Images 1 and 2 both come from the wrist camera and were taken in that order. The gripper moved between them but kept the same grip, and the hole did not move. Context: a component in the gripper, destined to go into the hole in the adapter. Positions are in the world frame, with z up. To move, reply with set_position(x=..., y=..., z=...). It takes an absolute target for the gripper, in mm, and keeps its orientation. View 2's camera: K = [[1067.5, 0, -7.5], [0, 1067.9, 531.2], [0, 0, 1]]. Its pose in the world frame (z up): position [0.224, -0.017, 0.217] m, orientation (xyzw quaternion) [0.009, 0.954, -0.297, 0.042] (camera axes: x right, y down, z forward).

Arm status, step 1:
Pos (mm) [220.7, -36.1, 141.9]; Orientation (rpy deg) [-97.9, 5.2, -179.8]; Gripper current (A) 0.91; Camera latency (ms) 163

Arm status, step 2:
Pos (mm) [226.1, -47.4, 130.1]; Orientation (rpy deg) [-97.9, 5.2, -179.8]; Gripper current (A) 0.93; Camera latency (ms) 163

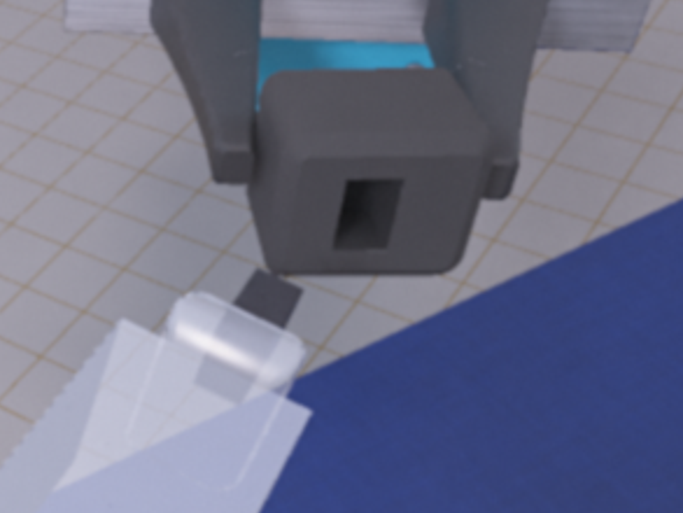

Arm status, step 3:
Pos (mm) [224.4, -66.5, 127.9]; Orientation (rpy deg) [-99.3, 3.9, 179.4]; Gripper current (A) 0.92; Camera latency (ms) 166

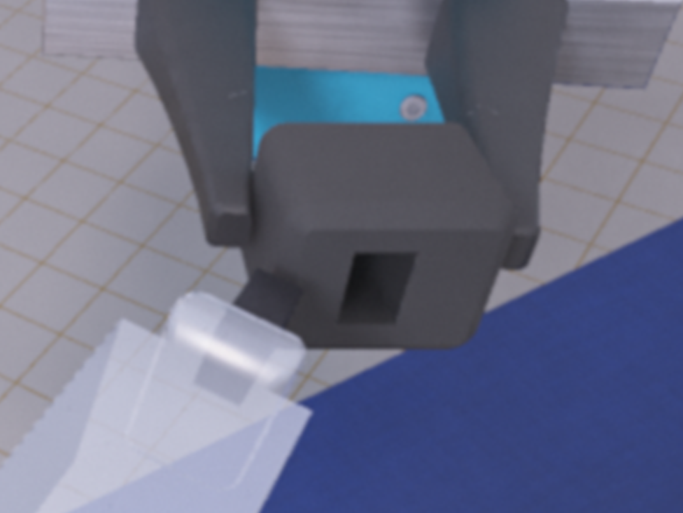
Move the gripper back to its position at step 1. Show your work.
Now at [224.4, -66.5, 127.9]
Move by [-3.7, 30.4, 14.0]
x: 224.4 - 3.7 = 220.7
y: -66.5 + 30.4 = -36.1
z: 127.9 + 14.0 = 141.9
Answer: set_position(x=220.7, y=-36.1, z=141.9)
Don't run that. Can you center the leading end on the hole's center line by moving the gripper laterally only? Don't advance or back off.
set_position(x=210.1, y=-66.4, z=127.2)
